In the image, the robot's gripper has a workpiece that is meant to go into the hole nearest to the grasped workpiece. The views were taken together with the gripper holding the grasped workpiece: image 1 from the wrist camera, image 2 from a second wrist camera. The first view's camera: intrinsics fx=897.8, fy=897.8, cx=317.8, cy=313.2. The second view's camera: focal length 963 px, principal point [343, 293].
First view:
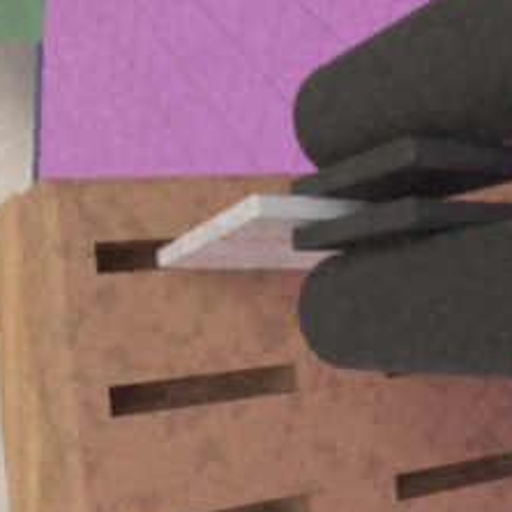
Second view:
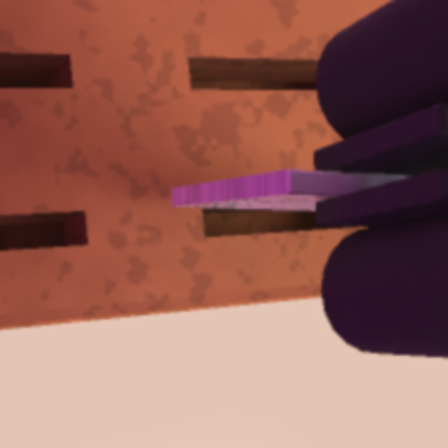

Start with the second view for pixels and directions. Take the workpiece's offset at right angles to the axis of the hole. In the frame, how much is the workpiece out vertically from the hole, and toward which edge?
2.8 mm, toward the top edge
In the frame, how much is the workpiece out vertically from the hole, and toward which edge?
2.8 mm, toward the top edge
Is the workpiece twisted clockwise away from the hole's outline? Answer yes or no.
Yes
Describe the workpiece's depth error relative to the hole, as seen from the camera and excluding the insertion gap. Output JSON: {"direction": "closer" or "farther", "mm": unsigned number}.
{"direction": "closer", "mm": 5.4}
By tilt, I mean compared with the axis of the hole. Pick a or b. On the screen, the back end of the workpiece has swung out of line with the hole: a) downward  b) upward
a
